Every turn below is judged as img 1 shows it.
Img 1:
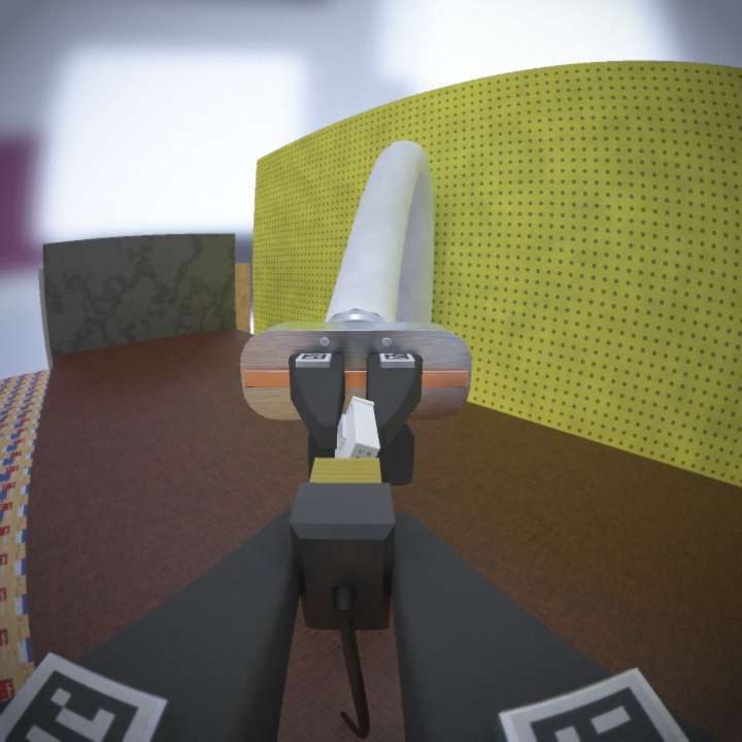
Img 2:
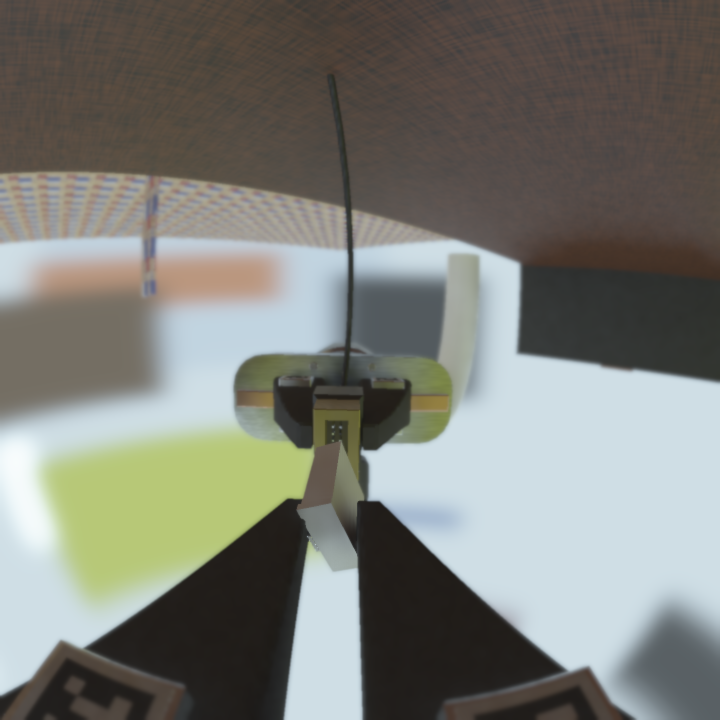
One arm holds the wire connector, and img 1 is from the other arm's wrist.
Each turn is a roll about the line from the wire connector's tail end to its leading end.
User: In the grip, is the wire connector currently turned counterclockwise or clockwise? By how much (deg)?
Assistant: 20° clockwise

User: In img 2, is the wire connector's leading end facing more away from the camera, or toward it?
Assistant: Away
